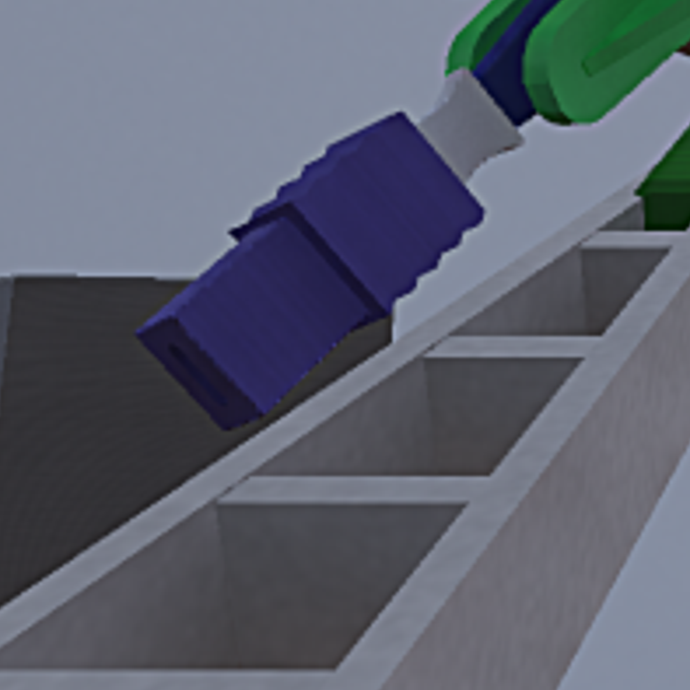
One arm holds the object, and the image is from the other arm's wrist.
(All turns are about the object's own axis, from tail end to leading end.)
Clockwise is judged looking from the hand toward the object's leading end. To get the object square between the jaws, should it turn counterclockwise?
yes
